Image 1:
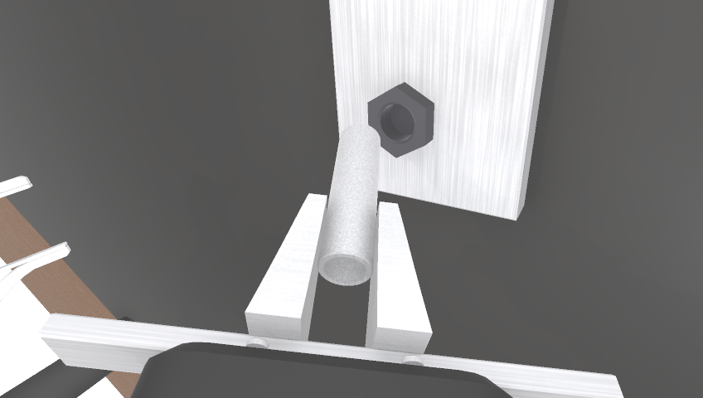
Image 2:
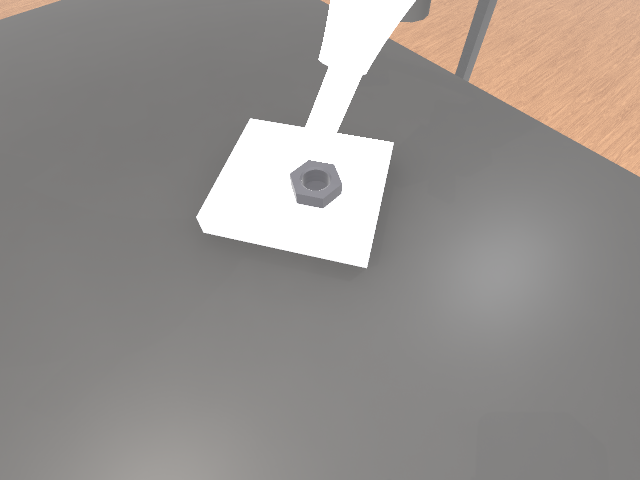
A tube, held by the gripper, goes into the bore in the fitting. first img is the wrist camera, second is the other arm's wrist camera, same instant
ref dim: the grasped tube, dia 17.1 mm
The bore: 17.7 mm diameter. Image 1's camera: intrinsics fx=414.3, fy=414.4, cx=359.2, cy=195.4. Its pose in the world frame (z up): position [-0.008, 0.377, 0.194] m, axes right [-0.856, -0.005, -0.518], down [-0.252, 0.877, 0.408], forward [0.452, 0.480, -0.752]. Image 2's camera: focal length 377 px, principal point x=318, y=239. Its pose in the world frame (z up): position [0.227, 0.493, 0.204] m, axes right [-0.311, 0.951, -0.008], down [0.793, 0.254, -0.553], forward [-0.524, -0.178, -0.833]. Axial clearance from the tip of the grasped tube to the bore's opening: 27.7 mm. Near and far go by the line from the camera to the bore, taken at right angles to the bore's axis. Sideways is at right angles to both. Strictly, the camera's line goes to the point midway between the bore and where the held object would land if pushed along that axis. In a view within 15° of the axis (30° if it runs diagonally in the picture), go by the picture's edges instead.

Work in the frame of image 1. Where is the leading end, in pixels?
x=360, y=140

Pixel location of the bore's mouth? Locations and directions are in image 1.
x=395, y=123

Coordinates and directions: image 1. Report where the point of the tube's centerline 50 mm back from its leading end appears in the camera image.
x=349, y=231

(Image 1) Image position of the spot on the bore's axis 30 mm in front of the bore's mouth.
x=362, y=144

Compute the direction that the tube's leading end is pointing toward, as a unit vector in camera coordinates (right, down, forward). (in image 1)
[0.07, -0.69, 0.72]

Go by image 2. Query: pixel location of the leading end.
x=313, y=148

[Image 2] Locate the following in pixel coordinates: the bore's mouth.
x=315, y=178

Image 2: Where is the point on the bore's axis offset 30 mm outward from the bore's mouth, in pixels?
x=314, y=141

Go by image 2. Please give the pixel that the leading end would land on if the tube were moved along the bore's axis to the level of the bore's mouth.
x=314, y=181

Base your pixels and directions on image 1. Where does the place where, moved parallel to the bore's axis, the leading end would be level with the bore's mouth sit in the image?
x=390, y=122

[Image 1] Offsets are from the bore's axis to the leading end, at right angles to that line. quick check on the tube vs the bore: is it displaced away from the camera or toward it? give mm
away from the camera, 2.0 mm

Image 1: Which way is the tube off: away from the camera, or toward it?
away

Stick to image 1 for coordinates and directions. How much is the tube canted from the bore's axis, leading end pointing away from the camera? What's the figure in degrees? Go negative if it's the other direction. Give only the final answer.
13

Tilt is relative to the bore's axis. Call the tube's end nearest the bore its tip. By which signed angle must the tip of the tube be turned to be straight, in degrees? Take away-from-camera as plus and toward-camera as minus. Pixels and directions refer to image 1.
-13°

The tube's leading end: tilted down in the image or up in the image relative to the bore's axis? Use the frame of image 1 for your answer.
Up
